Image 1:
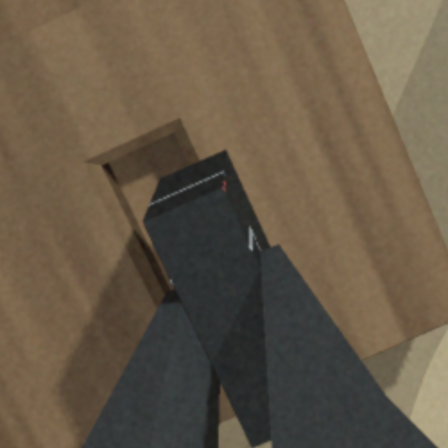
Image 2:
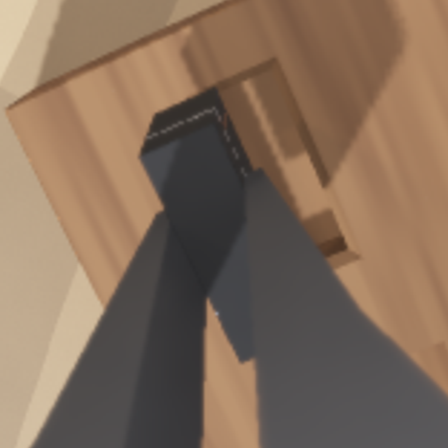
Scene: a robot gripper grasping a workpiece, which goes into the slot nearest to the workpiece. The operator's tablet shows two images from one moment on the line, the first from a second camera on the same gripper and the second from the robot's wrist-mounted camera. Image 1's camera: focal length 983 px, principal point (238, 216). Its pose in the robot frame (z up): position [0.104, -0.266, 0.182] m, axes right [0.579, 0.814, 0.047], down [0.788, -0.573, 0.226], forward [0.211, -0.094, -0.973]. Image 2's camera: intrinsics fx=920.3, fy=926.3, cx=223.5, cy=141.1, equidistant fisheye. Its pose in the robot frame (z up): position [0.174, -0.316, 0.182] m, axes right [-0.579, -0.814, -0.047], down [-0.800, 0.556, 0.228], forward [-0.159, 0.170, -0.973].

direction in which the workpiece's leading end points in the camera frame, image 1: [0.00, -0.23, 0.97]
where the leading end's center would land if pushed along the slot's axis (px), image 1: (235, 247)
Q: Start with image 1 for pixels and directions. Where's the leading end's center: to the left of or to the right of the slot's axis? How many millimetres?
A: right, 8.7 mm
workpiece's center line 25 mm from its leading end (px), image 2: (227, 239)
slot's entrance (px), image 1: (183, 248)
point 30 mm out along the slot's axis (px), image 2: (279, 233)
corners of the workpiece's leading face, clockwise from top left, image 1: (159, 178), (226, 149), (313, 339), (249, 366)
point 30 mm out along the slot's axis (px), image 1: (182, 305)
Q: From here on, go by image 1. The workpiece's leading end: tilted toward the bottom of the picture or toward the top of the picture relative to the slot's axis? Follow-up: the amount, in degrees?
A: 0°
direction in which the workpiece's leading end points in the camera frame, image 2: [0.00, -0.23, 0.97]
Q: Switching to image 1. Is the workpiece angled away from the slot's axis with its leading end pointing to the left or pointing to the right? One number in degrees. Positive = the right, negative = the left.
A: +3
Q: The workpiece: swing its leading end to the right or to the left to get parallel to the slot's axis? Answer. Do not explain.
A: left
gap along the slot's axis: 8.0 mm
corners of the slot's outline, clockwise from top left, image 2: (201, 101), (270, 71), (349, 252), (283, 279)
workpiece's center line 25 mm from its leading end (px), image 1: (238, 311)
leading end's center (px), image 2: (226, 190)
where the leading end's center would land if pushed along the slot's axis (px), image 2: (228, 178)
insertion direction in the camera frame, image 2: [0.05, -0.23, 0.97]
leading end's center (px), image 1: (238, 260)
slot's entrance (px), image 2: (277, 178)
